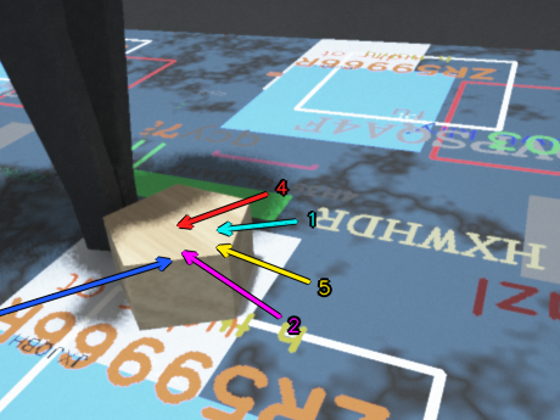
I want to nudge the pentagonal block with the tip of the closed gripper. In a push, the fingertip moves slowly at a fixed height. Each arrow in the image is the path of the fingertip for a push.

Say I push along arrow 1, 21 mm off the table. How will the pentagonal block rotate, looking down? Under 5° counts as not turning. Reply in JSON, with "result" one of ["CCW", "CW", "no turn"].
{"result": "no turn"}
